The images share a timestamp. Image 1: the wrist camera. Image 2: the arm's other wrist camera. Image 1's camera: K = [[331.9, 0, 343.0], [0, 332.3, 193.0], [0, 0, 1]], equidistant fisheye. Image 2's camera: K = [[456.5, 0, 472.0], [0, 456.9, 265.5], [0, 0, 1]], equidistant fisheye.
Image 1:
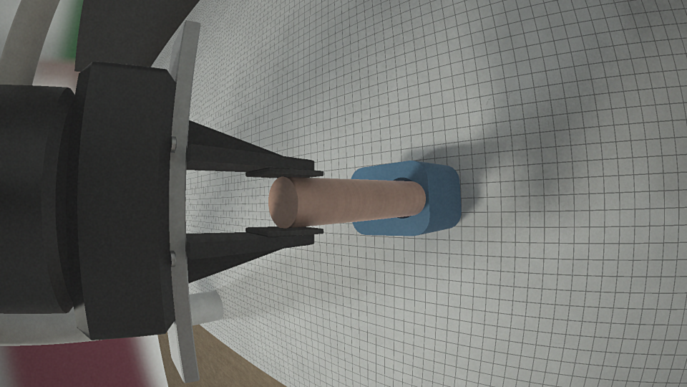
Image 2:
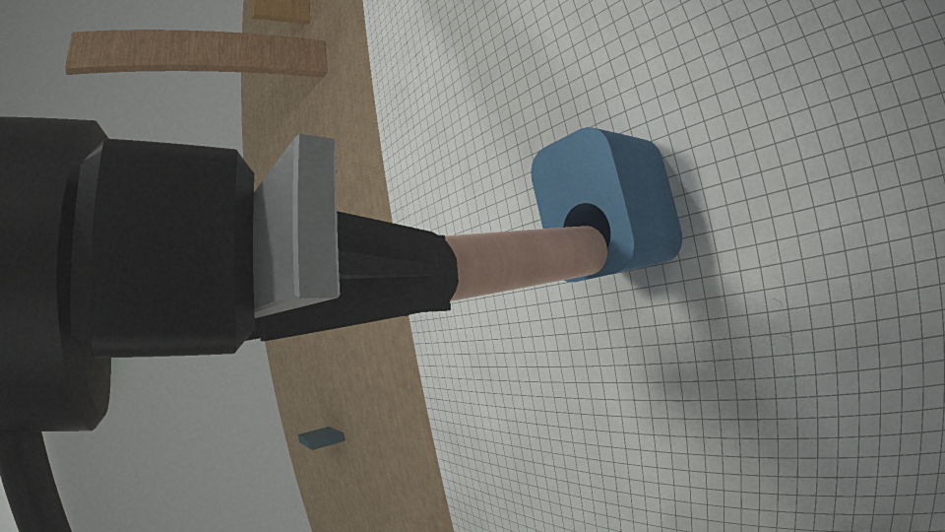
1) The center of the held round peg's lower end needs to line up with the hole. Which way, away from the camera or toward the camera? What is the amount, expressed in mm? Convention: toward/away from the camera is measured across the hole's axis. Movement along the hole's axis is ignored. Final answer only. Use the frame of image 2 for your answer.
0.3 mm away
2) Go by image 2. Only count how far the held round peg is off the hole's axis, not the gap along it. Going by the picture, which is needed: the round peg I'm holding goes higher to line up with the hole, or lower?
higher
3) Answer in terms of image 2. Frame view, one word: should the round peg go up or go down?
up
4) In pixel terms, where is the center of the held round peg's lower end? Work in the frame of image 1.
(411, 198)
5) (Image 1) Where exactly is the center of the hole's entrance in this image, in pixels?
(401, 197)
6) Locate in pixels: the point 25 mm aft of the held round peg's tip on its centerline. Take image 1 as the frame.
(386, 199)
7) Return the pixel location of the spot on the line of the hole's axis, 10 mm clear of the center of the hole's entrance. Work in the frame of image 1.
(392, 198)
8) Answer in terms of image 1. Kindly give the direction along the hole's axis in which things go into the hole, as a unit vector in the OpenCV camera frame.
[0.70, -0.01, 0.72]
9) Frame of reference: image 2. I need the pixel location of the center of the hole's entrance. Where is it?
(585, 233)
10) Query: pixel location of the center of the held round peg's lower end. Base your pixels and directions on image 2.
(587, 250)
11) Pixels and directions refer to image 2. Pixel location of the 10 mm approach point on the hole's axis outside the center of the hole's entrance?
(571, 234)
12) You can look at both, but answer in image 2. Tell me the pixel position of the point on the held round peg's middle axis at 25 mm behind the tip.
(547, 255)
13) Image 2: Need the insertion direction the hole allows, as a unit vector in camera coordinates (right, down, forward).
[0.78, -0.10, 0.62]
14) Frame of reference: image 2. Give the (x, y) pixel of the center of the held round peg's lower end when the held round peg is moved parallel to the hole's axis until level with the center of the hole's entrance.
(588, 250)
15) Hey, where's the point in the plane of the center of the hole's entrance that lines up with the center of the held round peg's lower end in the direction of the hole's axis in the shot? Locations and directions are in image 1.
(411, 198)
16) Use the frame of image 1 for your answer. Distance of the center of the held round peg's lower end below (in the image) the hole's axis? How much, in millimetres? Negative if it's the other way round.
0.6
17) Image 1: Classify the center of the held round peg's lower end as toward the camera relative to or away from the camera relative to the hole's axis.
Toward
